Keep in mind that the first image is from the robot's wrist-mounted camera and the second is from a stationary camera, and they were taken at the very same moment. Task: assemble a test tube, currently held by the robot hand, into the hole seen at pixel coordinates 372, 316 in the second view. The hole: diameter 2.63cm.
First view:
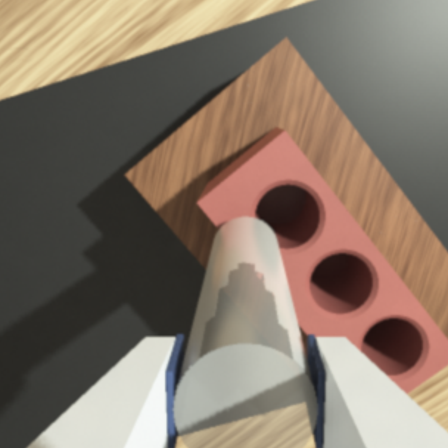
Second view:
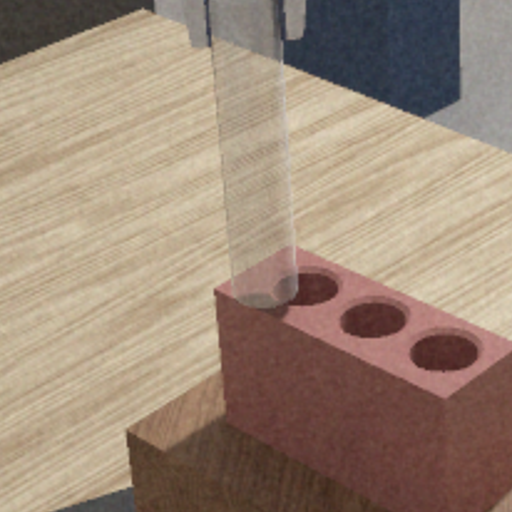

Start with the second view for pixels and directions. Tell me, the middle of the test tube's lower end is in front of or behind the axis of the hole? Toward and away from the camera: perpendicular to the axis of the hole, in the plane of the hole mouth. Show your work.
The second view: tip at [265, 292], hole at [372, 316]
The first view: tip at [245, 248], hole at [341, 285]
Let g be the gap along the axis, d the offset away from the second view's camera, and s the offset to the right in the second view
s ≈ -41.1 mm
In the second view it looks 11.3 mm out along the axis: 0.84 g + 0.55 d + 0.02 s = 11.3
In the first view it looks -30.6 mm out along the axis: 0.33 g - 0.76 d + 0.56 s = -30.6
Solving: g = 6.1 mm, d = 12.6 mm
=> behind
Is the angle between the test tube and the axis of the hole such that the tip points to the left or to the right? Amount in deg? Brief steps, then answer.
Tip at [265, 292]
50 mm back along its center line: [256, 180]
If it were straight, that would be at [256, 180]
The difference has a component of 0.0 px to the left
At about 2.66 px/mm, that's 0.0 / 2.66 = 0.0 mm
Its tail end leans asin(0.0 / 50) = 0° that way
=> 0°
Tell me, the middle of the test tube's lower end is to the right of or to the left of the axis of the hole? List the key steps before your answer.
Tip at [265, 292], hole at [372, 316]
Gap along the axis ≈ 6.1 mm
Pushed straight in, it lands at [266, 305]
Its miss has a component of 105.2 px to the left
Scale that way ≈ 2.56 px/mm
Offset = 105.2 / 2.56 = 41.1 mm
=> left
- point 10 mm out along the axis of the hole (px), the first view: [346, 292]
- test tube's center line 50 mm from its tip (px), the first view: [245, 285]
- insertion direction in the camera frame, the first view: [0.00, -0.23, 0.97]
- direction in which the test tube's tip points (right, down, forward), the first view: [0.00, -0.23, 0.97]
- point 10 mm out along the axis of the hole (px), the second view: [371, 294]
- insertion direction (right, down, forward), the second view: [0.02, 0.87, 0.49]
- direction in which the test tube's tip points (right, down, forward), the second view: [0.02, 0.87, 0.49]
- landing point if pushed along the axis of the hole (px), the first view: [245, 245]
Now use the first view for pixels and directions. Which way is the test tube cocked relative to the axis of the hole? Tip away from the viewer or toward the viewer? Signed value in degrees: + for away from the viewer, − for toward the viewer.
0
